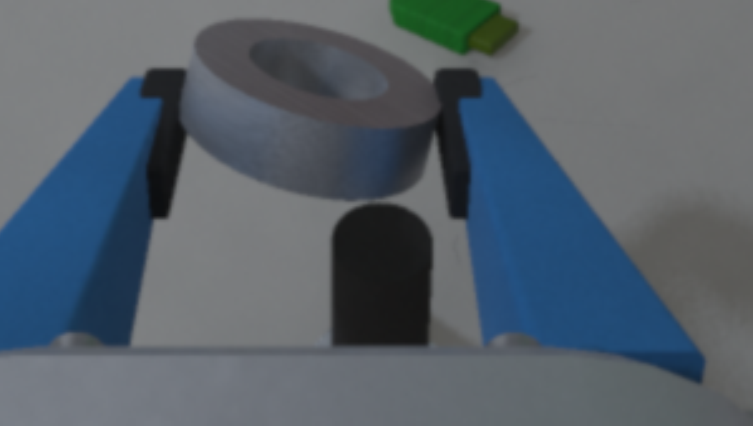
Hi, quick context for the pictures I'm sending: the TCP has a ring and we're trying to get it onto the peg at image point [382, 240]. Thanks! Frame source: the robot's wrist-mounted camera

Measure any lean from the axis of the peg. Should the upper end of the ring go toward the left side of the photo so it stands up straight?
Yes
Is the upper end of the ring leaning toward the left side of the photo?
No
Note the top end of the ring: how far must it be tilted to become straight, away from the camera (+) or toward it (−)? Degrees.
-15°
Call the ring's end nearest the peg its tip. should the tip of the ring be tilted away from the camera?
yes
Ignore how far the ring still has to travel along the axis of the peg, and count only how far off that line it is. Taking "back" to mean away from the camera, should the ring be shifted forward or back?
back
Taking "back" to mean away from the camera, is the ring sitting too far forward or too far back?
too far forward
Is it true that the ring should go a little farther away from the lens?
Yes
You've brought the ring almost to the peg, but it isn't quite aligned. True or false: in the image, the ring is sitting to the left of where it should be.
True
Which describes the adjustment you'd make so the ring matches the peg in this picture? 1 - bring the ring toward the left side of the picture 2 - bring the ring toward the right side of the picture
2
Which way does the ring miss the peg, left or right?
left
